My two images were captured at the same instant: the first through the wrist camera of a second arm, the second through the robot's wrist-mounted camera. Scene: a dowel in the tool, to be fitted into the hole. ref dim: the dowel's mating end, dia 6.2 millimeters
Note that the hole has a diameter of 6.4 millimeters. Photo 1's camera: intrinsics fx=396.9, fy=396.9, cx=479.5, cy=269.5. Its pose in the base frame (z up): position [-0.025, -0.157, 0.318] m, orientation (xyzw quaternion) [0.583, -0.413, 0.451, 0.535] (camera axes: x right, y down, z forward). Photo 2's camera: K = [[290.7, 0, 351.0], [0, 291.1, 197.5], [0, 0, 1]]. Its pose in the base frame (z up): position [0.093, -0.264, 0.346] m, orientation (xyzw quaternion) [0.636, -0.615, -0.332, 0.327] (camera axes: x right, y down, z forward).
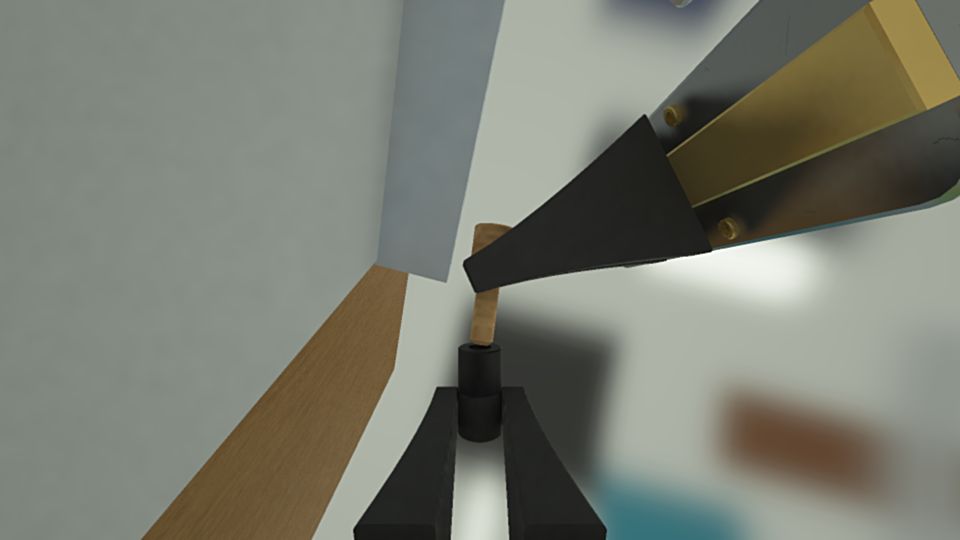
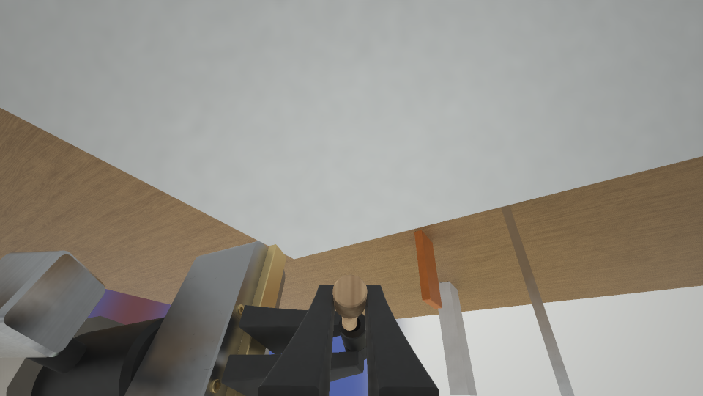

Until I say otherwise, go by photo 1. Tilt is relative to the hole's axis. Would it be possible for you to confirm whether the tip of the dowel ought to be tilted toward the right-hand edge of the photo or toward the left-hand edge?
It ought to be tilted toward the right-hand edge.

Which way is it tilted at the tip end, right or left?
left

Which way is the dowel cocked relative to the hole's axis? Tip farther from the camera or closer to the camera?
closer

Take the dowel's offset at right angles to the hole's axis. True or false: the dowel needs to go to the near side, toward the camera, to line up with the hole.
False

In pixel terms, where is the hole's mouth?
[479, 346]

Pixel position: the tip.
[480, 343]

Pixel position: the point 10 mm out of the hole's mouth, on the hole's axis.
[479, 310]

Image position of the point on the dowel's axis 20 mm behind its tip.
[490, 270]

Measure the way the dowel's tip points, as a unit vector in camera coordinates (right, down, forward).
[-0.13, 0.99, -0.07]

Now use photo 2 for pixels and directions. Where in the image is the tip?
[349, 323]

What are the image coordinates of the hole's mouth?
[353, 324]

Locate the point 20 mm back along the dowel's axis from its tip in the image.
[349, 304]

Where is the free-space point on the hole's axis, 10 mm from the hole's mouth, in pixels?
[350, 312]

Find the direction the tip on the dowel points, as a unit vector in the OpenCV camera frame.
[-0.01, 0.67, 0.75]

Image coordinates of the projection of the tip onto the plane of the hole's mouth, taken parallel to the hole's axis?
[349, 324]

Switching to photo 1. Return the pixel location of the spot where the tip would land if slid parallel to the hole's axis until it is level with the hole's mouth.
[480, 347]
